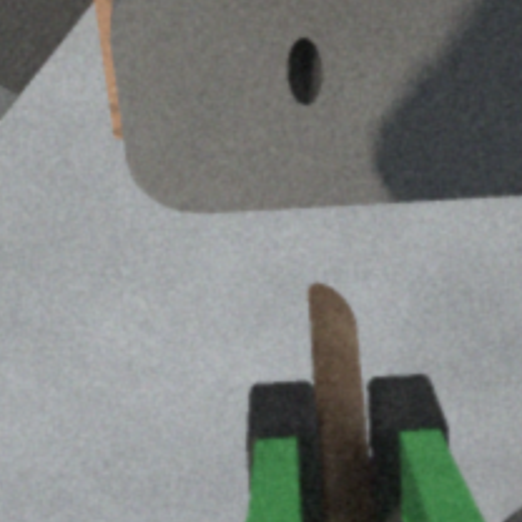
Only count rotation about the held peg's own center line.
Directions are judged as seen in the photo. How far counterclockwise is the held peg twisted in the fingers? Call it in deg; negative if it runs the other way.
+27
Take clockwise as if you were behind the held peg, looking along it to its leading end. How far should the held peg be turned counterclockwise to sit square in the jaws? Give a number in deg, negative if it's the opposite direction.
-27
